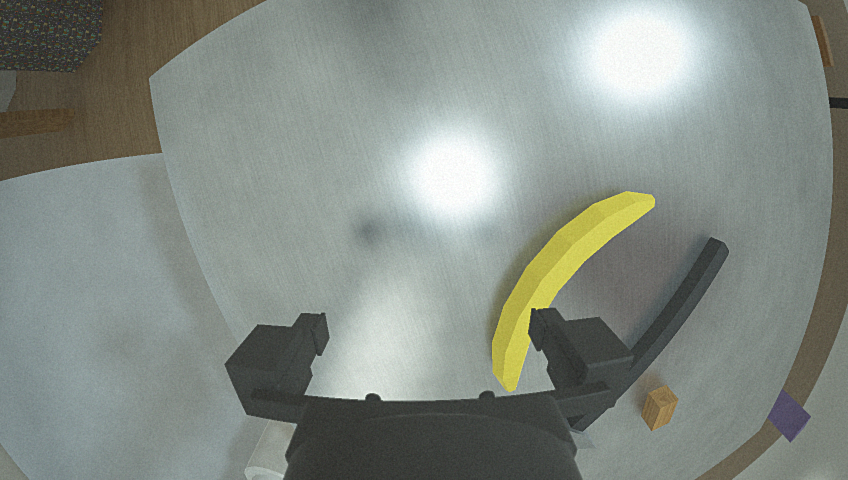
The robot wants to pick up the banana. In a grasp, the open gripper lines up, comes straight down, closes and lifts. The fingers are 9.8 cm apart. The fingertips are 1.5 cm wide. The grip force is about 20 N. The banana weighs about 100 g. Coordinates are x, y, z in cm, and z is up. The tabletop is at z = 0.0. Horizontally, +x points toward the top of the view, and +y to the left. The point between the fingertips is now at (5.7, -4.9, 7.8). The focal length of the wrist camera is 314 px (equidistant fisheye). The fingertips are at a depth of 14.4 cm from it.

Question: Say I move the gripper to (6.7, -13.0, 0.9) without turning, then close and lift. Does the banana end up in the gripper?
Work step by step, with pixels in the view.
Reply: Open fingertips: (475, 257) and (603, 252)
Their height above the table: 0.9 cm
Way in: clear.
The fingers overlap it by 1.9 cm from their tips.
Width at the pads: 4.8 cm
Once gripped, the pads press on it about 5° from head-on.
Weight: about 100 g
Center of mass: (554, 285), 2.2 cm horizontally from the middle of where it's gripped
The pads can hold that.
Answer: Yes
